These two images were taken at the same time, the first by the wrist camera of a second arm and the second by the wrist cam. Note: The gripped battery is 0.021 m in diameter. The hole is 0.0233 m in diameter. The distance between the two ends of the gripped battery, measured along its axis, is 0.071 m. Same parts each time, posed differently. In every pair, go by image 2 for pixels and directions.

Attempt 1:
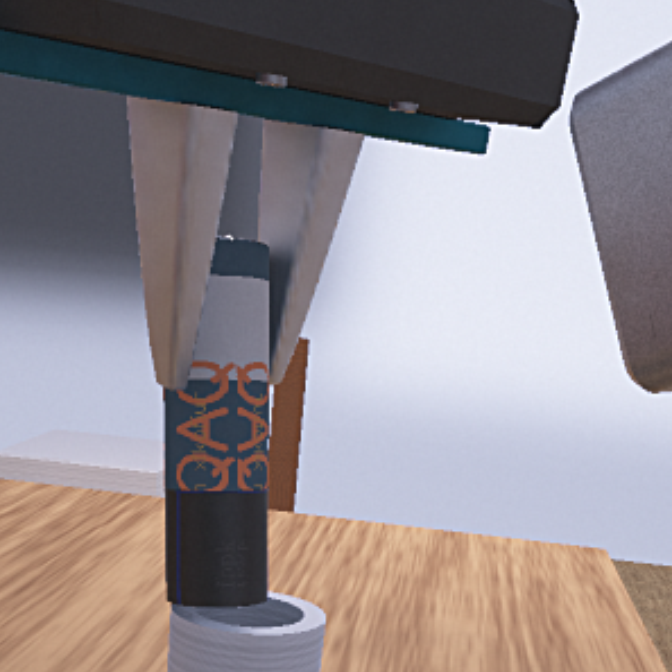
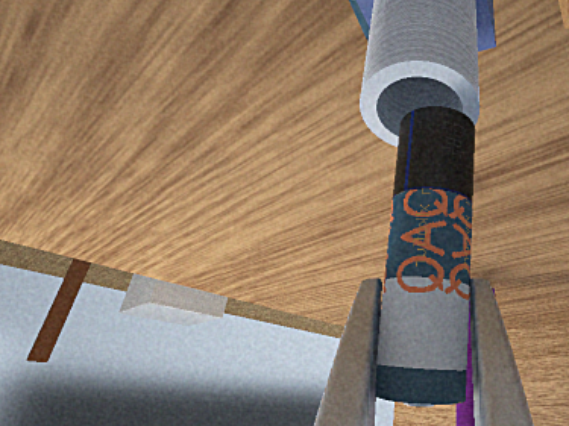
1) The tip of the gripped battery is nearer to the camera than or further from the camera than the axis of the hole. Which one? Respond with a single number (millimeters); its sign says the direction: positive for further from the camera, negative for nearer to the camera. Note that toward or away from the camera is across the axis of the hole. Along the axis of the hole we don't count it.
+4.3

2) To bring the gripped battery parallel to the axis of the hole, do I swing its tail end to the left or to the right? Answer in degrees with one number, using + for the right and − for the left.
+2

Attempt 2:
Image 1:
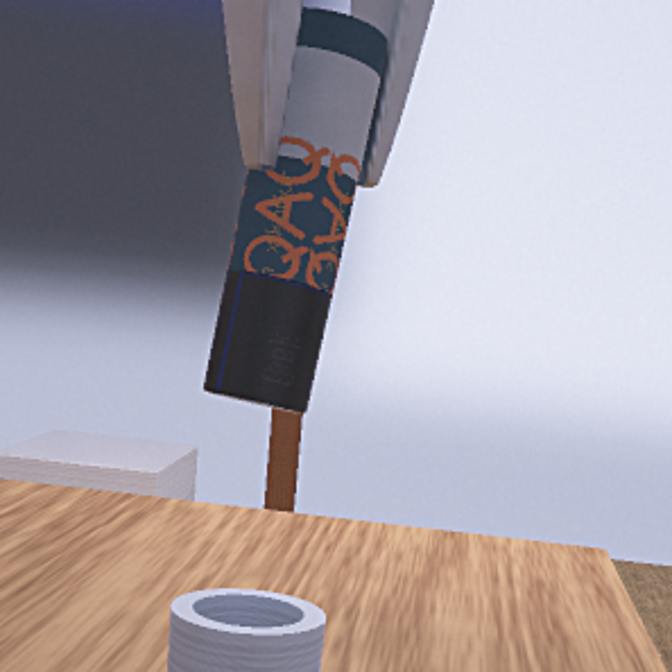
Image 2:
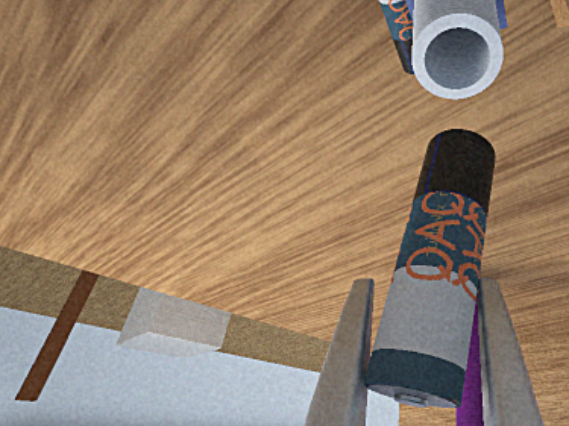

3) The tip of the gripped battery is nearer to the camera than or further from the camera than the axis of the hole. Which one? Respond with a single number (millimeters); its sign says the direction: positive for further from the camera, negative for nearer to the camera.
+3.0

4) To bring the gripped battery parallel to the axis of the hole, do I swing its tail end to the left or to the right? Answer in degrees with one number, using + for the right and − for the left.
+11

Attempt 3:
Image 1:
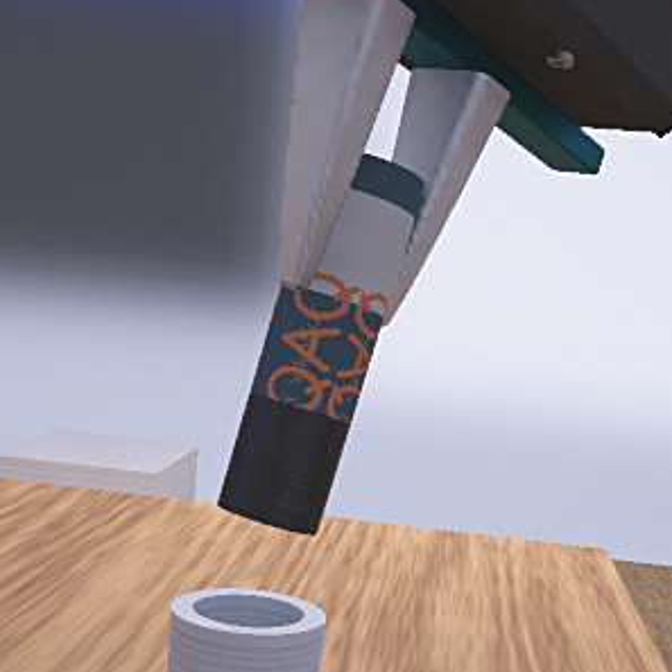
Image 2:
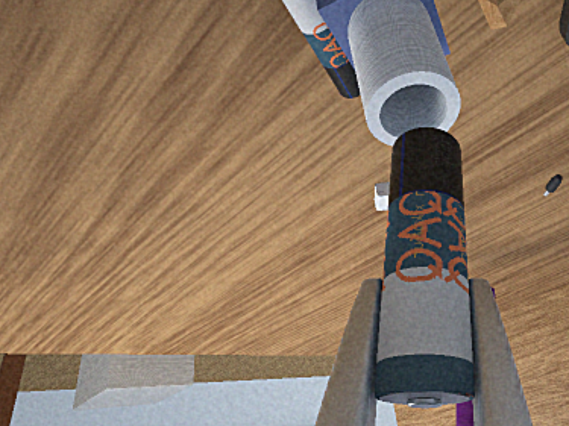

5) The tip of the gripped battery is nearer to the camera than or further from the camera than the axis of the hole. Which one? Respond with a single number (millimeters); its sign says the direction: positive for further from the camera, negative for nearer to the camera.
-2.7

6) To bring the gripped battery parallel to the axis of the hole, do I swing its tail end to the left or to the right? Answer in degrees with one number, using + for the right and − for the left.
+13

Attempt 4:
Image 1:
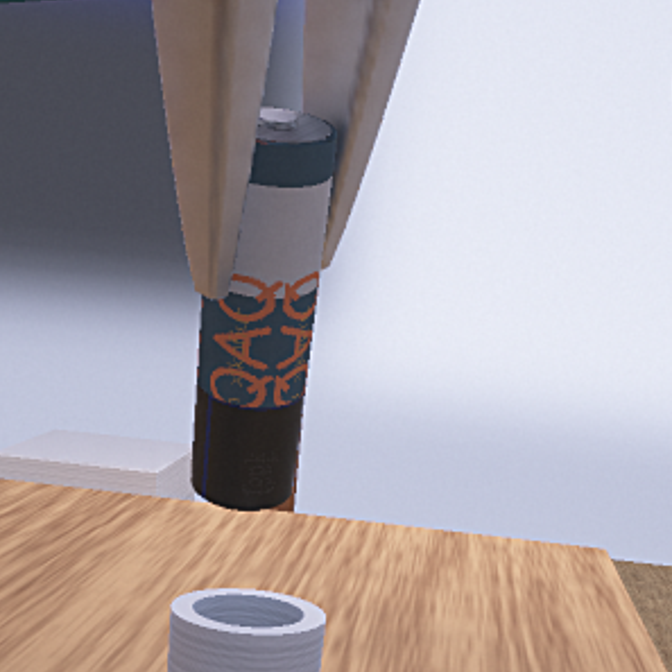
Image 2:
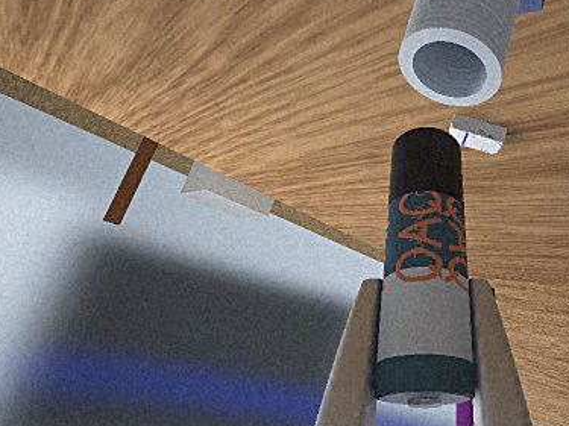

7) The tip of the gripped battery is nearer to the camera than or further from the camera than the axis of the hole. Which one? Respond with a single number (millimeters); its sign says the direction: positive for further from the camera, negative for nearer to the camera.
+5.9

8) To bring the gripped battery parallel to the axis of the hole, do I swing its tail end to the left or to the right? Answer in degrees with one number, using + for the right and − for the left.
-11
